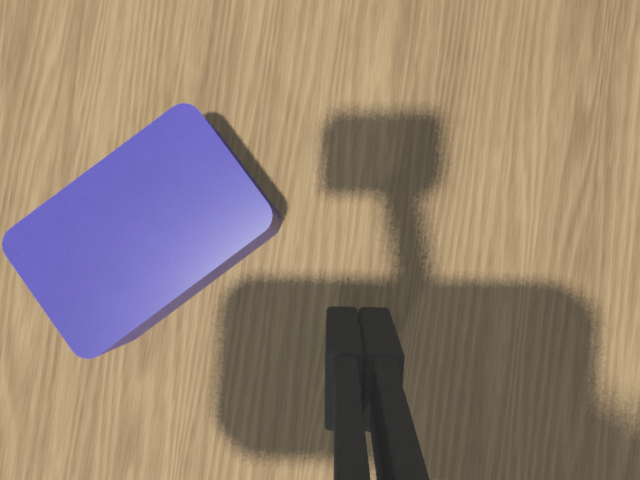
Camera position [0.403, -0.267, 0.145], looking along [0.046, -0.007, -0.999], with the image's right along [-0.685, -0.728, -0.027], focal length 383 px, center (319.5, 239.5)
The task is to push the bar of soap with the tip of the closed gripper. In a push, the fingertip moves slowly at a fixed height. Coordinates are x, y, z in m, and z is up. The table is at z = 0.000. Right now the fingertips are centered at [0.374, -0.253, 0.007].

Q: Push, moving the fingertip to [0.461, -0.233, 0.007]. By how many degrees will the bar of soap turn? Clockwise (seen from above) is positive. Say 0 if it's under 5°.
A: -43
